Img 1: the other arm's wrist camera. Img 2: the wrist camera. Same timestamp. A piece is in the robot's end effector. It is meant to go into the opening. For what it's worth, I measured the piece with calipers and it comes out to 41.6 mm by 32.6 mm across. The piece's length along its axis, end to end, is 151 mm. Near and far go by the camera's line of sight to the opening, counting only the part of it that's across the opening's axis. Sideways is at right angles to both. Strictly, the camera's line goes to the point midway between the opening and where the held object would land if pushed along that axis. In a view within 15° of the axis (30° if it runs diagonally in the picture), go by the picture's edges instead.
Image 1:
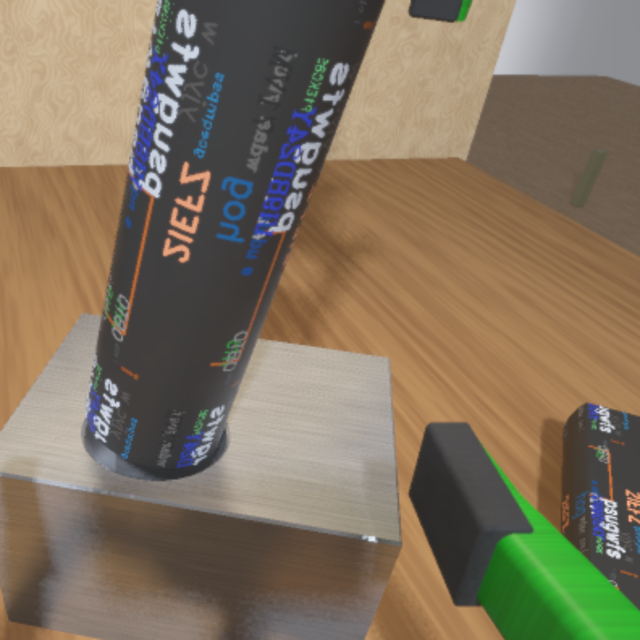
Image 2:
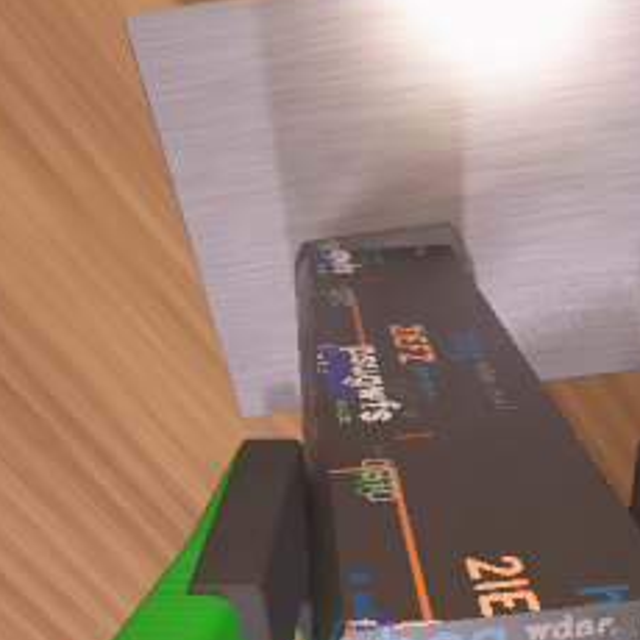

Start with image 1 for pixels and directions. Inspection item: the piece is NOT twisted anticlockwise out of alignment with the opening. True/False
True
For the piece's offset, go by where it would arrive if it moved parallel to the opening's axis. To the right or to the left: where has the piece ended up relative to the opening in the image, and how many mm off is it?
To the left, 1 mm
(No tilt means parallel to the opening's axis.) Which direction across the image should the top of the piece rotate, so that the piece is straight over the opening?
Left
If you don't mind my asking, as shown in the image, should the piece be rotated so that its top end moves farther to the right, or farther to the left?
Its top end should move 12° farther to the left.
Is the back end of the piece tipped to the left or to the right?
right
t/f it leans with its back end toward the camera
true
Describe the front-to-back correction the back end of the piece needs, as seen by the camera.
Leaning away from the camera
